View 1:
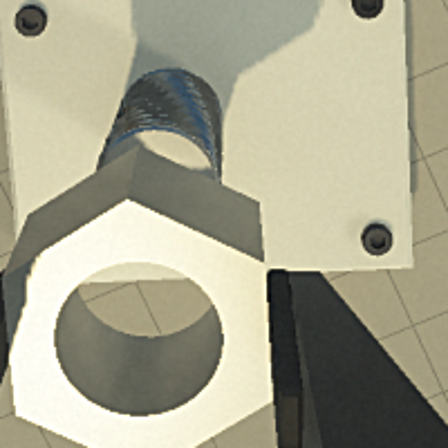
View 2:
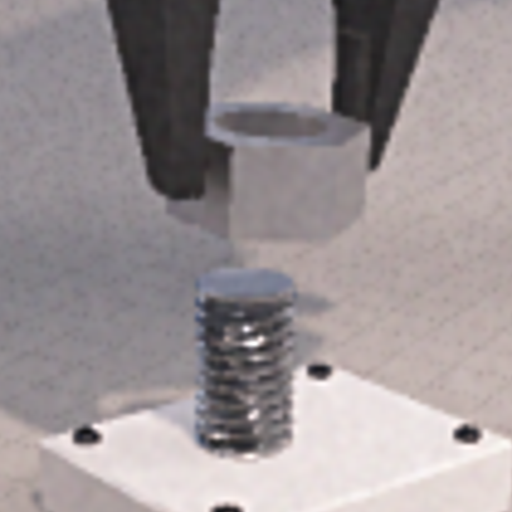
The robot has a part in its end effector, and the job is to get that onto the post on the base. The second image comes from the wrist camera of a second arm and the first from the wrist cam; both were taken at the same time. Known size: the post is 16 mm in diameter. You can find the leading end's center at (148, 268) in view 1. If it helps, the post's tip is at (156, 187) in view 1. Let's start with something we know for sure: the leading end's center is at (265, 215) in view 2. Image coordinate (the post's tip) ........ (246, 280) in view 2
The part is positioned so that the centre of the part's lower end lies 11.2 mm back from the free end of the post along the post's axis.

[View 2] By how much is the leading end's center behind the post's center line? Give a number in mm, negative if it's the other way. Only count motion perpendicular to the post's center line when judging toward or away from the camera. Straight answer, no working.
-4.0

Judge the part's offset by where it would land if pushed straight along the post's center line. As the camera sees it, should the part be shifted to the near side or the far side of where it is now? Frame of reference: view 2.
the far side

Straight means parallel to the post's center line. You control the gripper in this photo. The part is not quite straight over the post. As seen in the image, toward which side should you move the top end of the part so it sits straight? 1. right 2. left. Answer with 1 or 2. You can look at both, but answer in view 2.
2

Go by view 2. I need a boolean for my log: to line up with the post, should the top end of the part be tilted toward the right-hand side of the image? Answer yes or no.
no

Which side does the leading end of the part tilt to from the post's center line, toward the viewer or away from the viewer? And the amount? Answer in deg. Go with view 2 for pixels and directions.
2° away

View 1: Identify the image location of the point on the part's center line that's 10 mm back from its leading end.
(141, 319)

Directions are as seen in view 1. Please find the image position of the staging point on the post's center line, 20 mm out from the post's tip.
(141, 264)

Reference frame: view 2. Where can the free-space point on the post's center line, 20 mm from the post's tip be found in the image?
(247, 150)

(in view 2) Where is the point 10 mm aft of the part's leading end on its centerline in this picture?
(269, 148)

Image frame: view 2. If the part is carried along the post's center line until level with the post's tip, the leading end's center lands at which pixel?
(264, 289)

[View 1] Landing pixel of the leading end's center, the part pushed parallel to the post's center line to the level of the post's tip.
(156, 225)
